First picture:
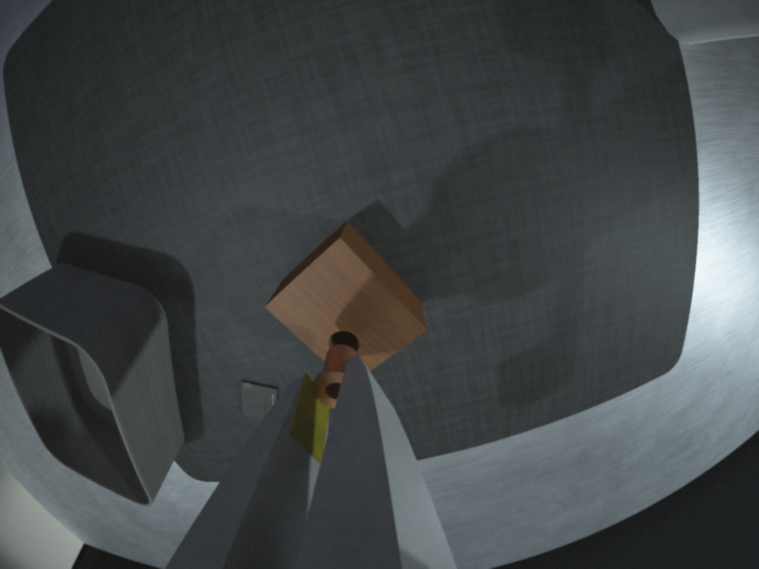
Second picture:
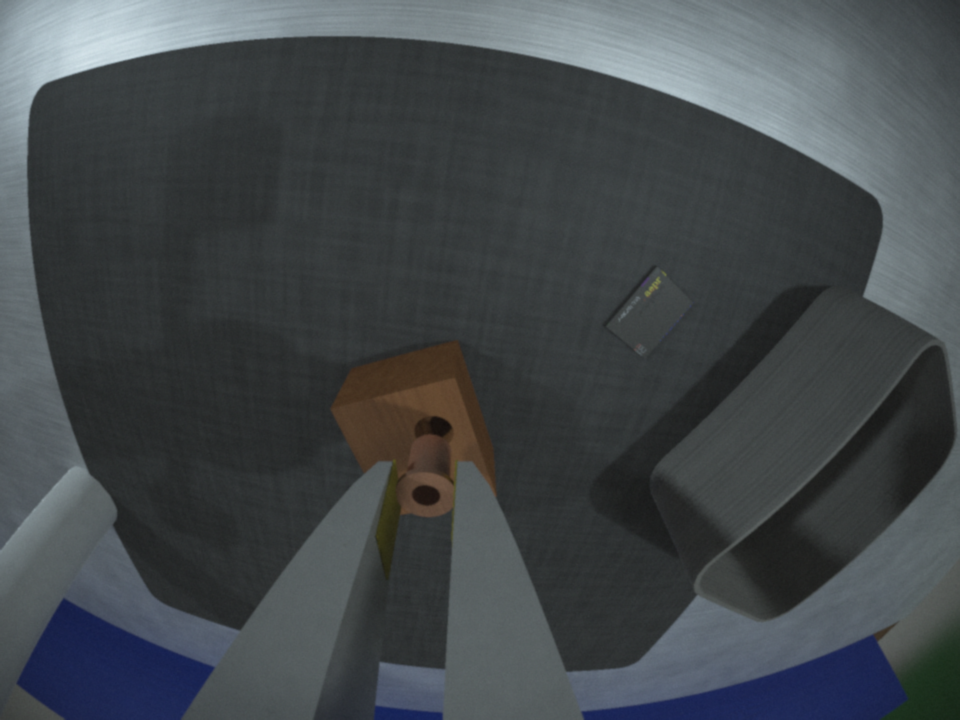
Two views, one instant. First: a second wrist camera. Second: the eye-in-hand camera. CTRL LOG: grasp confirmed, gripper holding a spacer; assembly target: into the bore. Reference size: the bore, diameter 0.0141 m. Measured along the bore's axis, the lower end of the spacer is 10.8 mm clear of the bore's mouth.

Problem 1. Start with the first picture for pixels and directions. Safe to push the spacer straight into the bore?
Yes. It's lined up and straight, so slide it straight in.
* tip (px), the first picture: (341, 357)
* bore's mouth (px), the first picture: (343, 344)
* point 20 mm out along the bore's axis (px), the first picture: (339, 371)
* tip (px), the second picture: (431, 451)
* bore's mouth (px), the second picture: (433, 432)
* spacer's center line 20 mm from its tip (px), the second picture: (426, 491)
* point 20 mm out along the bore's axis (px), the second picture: (429, 468)
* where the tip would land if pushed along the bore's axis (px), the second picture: (433, 432)
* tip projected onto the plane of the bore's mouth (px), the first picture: (343, 344)
